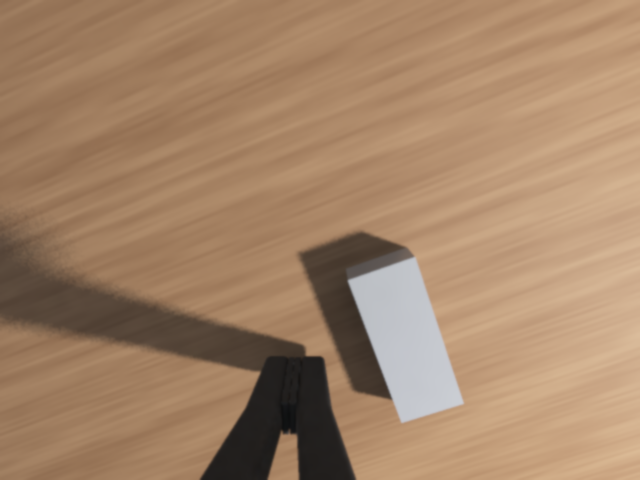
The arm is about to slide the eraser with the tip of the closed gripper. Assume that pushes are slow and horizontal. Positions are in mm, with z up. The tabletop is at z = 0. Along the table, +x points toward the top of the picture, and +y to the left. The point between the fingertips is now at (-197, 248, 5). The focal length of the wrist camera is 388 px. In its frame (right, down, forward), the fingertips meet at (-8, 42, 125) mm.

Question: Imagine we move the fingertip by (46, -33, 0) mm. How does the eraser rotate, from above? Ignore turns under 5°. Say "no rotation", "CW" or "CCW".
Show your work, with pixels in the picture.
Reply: The push goes from (295, 370) to (406, 229).
In the picture, it goes mostly up.
The center of mass is at (404, 335).
The push's line passes left of the center of mass.
Pushing up, left of the center of mass, turns it clockwise.
Answer: CW

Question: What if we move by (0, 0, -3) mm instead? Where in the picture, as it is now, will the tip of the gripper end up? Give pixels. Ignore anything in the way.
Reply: (296, 364)
